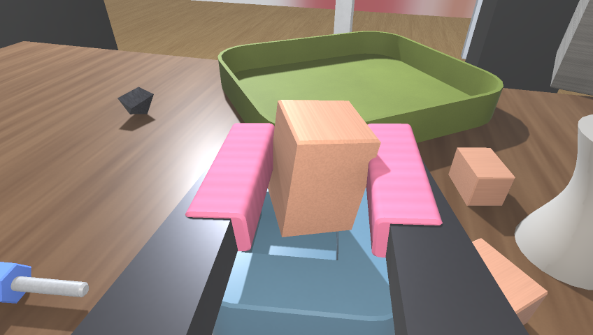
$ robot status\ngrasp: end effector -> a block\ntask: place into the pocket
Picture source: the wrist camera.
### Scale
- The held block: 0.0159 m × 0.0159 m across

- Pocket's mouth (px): (294, 221)
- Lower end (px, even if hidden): (307, 209)
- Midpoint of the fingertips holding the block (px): (319, 139)
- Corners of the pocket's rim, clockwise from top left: (259, 191), (339, 196), (338, 260), (241, 252)
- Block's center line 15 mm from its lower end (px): (318, 157)
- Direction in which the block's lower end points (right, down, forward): [-0.15, 0.79, 0.60]
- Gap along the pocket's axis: 4.6 mm
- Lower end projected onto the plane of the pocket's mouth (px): (306, 223)
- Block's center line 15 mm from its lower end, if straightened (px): (308, 155)
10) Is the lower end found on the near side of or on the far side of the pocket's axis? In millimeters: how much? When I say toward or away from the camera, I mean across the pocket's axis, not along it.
0.5 mm to the near side
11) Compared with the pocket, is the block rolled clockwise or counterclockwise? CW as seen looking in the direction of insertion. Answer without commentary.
Counterclockwise
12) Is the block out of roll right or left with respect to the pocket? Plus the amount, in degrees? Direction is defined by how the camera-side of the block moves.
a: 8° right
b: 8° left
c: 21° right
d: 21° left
c
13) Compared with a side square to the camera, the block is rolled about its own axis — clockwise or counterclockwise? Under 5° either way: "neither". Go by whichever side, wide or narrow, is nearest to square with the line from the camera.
Counterclockwise
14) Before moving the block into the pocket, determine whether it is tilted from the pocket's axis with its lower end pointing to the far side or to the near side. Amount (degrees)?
1° to the far side
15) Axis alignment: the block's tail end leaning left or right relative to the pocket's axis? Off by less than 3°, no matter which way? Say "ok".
Right
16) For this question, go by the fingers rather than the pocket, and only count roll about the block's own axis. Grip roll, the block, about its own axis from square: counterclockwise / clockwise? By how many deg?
21° counterclockwise
